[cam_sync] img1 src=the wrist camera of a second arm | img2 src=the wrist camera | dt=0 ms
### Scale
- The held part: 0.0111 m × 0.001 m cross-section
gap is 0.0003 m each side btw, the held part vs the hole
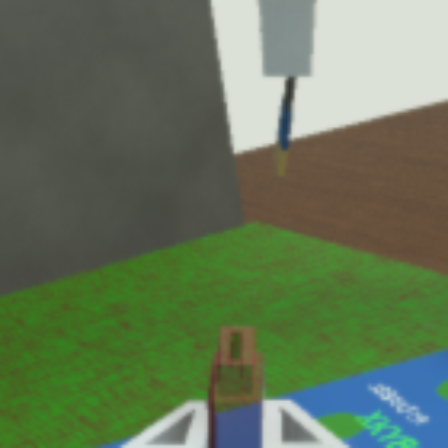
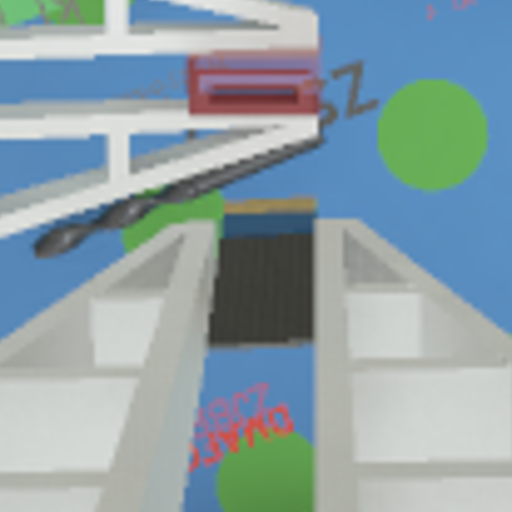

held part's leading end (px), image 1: (278, 166)
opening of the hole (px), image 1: (235, 344)
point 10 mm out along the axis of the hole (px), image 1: (234, 286)
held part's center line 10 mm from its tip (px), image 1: (287, 103)
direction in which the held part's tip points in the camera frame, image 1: [-0.14, 0.95, 0.28]
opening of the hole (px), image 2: (252, 95)
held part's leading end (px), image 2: (271, 202)
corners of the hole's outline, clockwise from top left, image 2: (209, 89), (295, 89), (295, 101), (209, 101)
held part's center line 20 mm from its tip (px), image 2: (265, 276)
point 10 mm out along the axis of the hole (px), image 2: (249, 110)
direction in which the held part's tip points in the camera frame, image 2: [-0.01, -0.27, 0.96]
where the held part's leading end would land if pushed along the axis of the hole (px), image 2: (276, 147)
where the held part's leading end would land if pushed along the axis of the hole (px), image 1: (280, 336)
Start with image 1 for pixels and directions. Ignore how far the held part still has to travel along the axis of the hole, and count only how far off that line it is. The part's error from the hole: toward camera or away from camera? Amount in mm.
Away from camera, 3.1 mm.
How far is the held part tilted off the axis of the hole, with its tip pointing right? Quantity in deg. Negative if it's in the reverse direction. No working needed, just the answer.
-8
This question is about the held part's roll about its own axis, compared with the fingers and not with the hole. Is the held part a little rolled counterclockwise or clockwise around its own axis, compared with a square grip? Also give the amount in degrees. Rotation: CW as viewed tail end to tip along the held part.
2 deg counterclockwise
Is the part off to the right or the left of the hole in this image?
The right
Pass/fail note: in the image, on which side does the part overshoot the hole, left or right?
Right
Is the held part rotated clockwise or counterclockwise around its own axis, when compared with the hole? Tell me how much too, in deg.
3 deg counterclockwise
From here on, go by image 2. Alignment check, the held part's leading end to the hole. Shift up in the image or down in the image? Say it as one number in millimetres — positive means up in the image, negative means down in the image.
7.3
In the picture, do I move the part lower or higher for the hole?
Move it higher in the picture.
